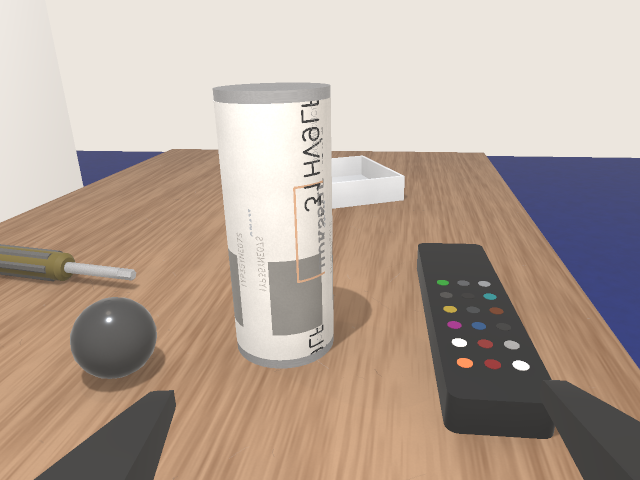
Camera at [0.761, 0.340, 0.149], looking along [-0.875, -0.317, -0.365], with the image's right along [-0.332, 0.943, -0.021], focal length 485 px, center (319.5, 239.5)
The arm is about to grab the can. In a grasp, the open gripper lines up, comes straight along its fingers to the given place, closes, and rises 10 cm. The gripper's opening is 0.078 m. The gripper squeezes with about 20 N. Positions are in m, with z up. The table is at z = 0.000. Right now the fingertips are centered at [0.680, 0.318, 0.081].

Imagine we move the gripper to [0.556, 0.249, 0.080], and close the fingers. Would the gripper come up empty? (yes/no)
no

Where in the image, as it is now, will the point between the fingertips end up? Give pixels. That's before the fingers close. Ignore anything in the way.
[286, 204]

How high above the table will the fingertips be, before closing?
0.080 m
